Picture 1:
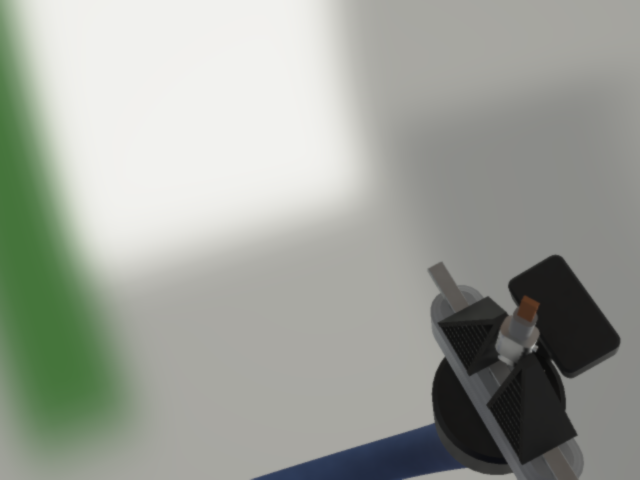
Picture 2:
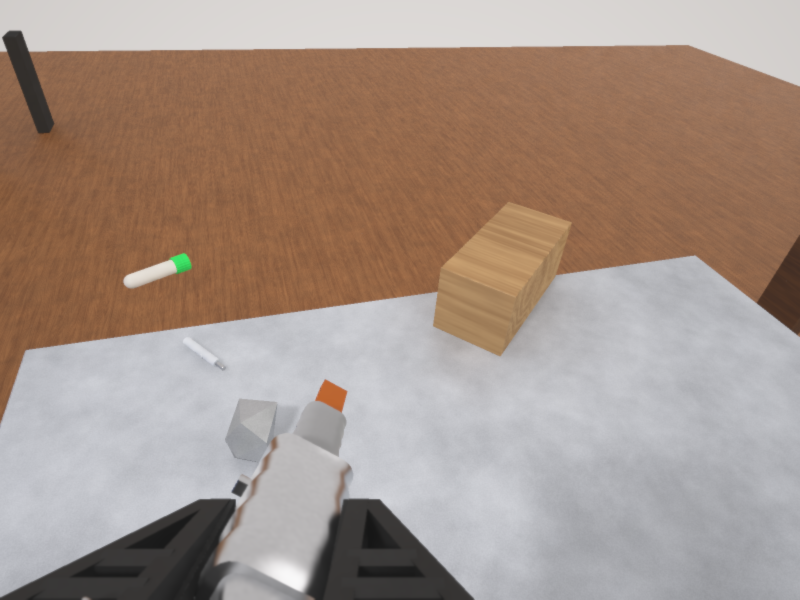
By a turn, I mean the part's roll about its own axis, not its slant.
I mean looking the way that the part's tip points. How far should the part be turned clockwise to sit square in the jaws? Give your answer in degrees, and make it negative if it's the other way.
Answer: -30
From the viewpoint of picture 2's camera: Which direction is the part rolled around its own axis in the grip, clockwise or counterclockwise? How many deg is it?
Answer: Clockwise, 30°
